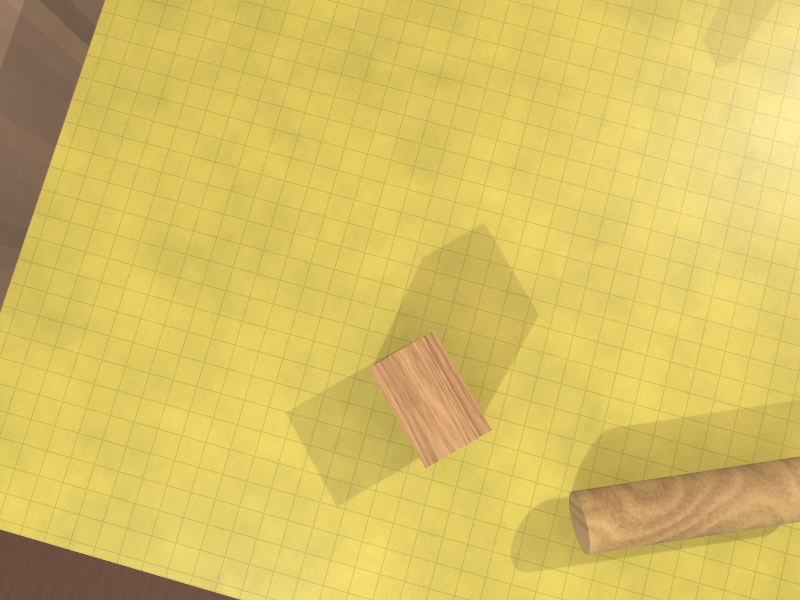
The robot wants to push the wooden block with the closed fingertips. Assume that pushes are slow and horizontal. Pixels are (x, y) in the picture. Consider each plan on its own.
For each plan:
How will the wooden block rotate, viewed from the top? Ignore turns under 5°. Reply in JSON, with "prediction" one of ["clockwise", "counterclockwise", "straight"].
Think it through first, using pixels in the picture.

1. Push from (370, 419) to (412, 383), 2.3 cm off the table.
Center of mass: (428, 395)
Looking along the push, its line passes 1.3 cm left of the center of mass.
Pushing on the left turns it clockwise.
Answer: {"prediction": "clockwise"}

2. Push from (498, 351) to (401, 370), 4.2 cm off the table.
Center of mass: (428, 395)
Looking along the push, its line passes 2.0 cm right of the center of mass.
Pushing on the right turns it counterclockwise.
Answer: {"prediction": "counterclockwise"}

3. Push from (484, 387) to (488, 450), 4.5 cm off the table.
Center of mass: (428, 395)
Looking along the push, its line passes 3.6 cm left of the center of mass.
Pushing on the left turns it clockwise.
Answer: {"prediction": "clockwise"}
